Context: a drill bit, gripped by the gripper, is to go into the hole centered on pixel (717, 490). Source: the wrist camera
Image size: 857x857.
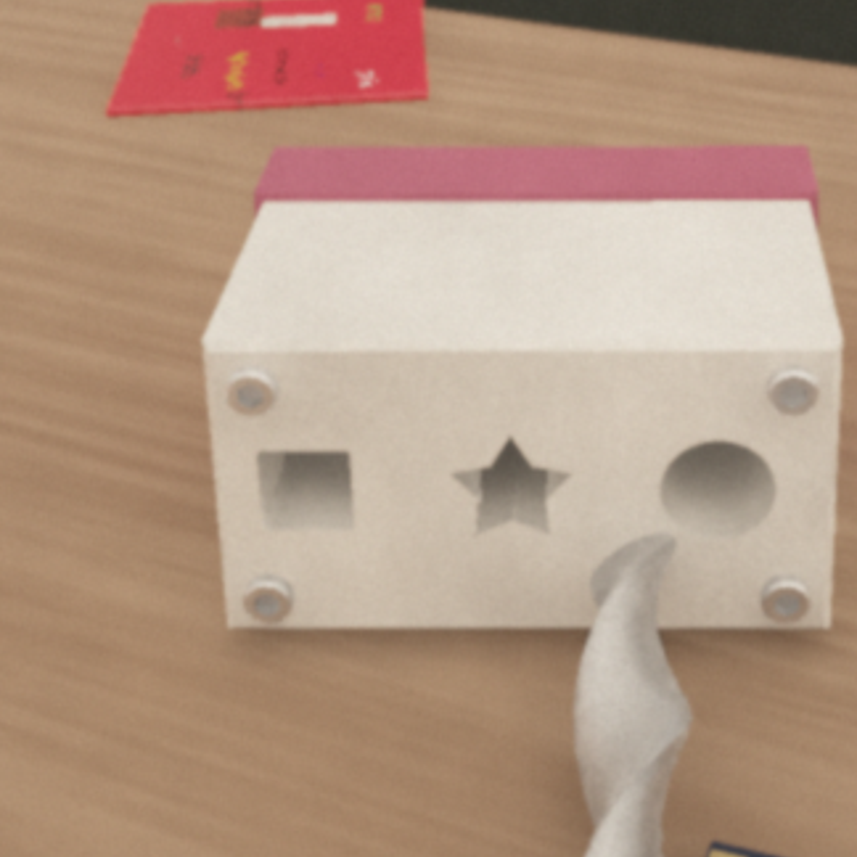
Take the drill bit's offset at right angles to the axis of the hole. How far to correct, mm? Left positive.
-10.2 mm
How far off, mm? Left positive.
10.2 mm
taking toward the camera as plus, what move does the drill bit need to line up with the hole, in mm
+9.3 mm
